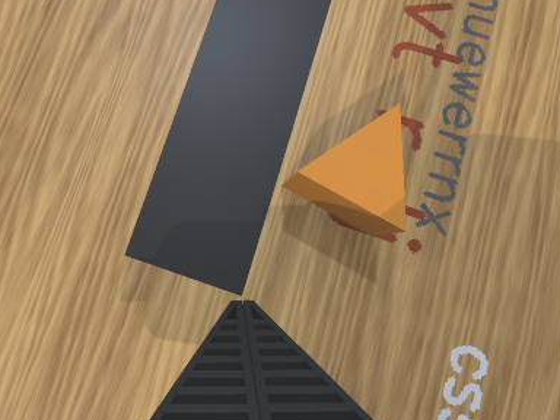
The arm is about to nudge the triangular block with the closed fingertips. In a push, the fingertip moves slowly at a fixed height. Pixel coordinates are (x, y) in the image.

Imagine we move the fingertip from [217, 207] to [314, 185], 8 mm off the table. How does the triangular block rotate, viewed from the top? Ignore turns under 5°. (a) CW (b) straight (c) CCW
a
